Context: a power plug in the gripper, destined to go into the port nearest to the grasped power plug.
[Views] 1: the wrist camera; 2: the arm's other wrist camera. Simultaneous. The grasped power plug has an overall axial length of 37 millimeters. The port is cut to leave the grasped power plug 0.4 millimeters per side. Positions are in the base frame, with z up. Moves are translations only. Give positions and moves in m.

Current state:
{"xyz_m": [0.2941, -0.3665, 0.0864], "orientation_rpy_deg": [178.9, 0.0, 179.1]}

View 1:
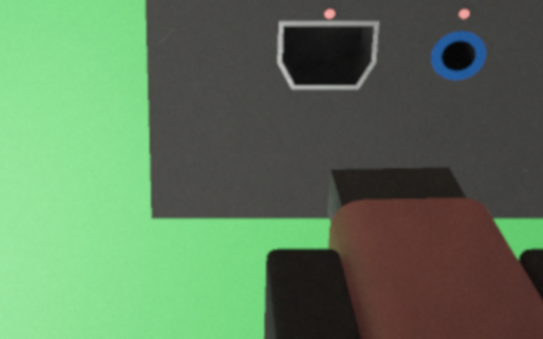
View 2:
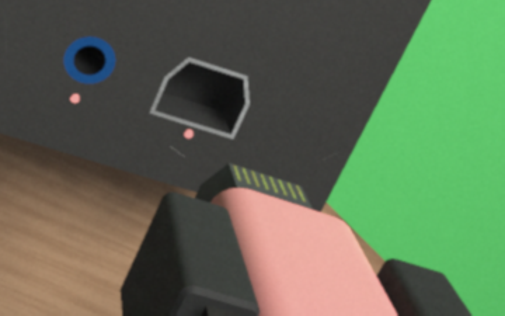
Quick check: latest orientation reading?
[178.9, 0.0, 179.1]
